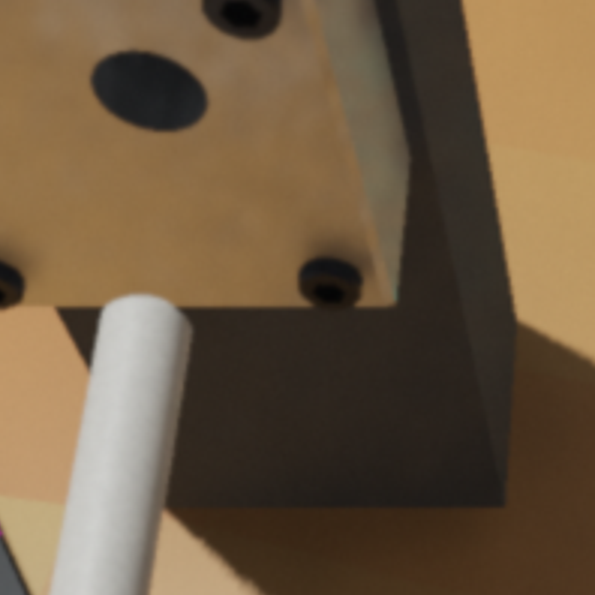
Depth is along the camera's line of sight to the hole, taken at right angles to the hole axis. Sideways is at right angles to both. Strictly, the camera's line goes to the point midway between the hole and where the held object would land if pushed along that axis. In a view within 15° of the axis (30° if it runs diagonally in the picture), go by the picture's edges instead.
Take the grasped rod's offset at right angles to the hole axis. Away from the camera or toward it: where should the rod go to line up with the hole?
Toward it
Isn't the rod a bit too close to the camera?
No
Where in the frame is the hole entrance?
(149, 92)
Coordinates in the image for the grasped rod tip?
(148, 314)
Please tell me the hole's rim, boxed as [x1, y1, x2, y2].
[90, 50, 207, 131]
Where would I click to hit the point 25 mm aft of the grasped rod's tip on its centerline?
(105, 562)
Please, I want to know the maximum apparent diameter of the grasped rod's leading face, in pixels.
64 px
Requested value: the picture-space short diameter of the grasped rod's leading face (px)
35 px
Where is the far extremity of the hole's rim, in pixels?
(143, 129)
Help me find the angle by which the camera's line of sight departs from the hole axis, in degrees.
49 degrees
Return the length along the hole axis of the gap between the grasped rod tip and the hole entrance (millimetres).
17.1 mm
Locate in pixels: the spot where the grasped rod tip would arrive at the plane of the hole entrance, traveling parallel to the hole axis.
(175, 163)
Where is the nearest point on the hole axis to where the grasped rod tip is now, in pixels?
(121, 247)
